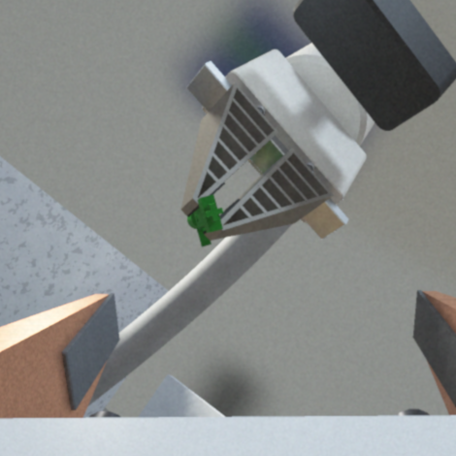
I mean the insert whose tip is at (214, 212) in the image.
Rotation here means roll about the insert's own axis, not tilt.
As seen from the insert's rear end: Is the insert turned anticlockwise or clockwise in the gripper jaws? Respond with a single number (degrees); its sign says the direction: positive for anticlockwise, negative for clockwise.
28

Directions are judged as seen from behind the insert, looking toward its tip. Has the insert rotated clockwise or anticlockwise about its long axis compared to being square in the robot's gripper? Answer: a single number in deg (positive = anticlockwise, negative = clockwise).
28

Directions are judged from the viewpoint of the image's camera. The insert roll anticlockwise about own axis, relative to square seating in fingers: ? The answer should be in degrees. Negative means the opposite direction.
-28

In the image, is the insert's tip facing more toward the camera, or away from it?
Toward

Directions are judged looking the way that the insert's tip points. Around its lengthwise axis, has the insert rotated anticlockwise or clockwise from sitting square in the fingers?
Anticlockwise
